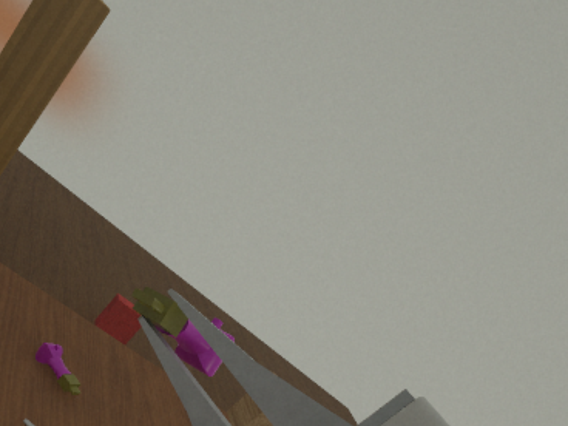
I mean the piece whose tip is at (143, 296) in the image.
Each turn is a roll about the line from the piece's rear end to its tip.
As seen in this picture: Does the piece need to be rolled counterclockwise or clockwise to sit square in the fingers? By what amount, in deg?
Clockwise, 20°
